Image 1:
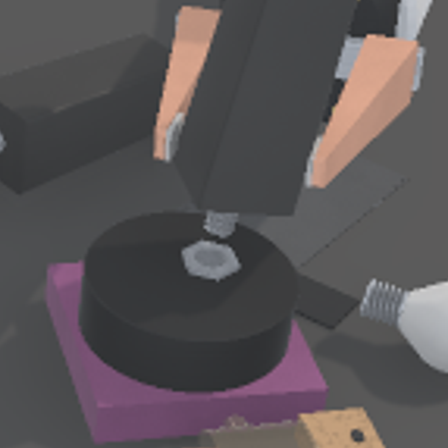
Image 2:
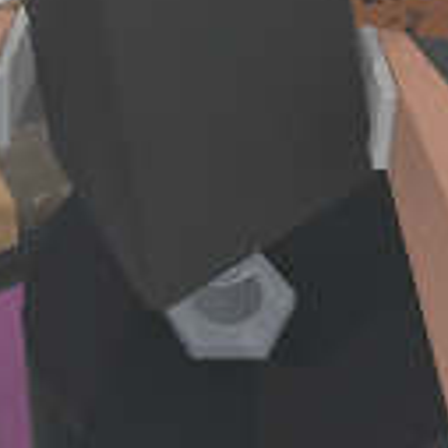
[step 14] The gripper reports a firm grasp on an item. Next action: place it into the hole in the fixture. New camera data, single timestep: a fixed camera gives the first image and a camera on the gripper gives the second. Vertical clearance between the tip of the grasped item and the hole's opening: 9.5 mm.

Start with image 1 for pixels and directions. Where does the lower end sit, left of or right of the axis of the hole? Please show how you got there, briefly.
Lower end at [218, 228], hole at [210, 257]
Gap along the axis ≈ 9.5 mm
Pushed straight in, it lands at [214, 251]
Its miss has a component of 3.0 px right
Scale that way ≈ 3.01 px/mm
Offset = 3.0 / 3.01 = 1.0 mm
Answer: right
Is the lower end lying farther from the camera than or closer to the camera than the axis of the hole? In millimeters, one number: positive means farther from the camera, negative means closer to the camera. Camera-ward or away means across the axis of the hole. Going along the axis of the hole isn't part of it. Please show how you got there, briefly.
Image 1: lower end at [218, 228], hole at [210, 257]
Image 2: lower end at [223, 257], hole at [226, 294]
Let g be the gap along the axis, d the offset away from image 1's camera, and s the offset to the right in image 1
s ≈ 1.0 mm
In image 1 it looks 9.9 mm out along the axis: 0.81 g + 0.58 d = 9.9
In image 2 it looks 4.3 mm out along the axis: 0.73 g - 0.67 d - 0.11 s = 4.3
Solving: g = 9.5 mm, d = 3.8 mm
Answer: 3.8
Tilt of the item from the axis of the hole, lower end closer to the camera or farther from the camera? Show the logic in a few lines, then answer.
If it were straight, the item would be seen about 55° from end-on
It's seen about 60° from end-on
Its top leans 60 - 55 = 5° farther from the camera, so its lower end points closer to the camera
Answer: closer
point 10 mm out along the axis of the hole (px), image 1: [214, 233]
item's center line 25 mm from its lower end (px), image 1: [238, 164]
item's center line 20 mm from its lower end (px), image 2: [202, 137]
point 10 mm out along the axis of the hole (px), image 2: [225, 233]
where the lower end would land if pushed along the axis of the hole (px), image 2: [225, 316]
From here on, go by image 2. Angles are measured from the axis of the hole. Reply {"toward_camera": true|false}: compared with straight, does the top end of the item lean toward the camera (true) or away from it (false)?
{"toward_camera": true}
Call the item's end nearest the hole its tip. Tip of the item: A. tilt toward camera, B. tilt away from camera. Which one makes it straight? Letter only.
A
